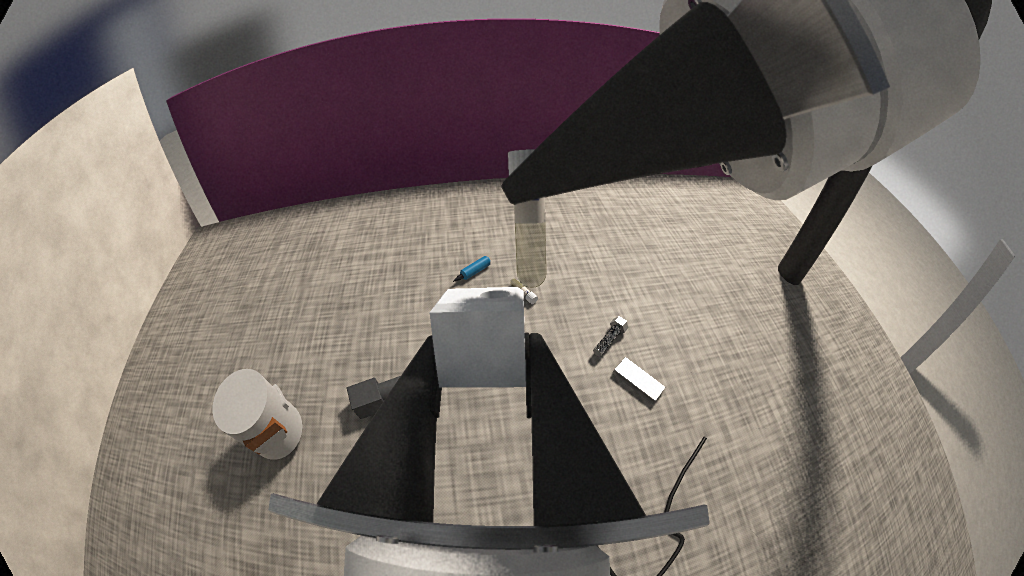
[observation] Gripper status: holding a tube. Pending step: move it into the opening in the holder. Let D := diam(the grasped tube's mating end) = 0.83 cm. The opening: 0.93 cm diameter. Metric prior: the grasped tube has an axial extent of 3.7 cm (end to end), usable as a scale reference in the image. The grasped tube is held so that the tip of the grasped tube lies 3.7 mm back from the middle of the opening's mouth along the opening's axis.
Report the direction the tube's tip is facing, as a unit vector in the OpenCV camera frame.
[0.04, 0.97, 0.26]

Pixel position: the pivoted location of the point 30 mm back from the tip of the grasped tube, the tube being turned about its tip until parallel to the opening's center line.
[528, 178]

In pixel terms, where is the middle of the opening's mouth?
[495, 293]

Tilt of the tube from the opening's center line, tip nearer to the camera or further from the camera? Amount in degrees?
0°

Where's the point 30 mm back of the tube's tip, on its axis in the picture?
[528, 178]

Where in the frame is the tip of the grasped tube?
[532, 287]

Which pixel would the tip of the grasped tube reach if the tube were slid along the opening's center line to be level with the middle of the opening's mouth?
[532, 299]

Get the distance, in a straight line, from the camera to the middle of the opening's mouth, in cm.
10.9 cm

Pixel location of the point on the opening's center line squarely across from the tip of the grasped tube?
[494, 282]

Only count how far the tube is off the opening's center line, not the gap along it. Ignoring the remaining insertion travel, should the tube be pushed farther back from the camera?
Yes.

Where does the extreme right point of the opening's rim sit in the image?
[510, 293]
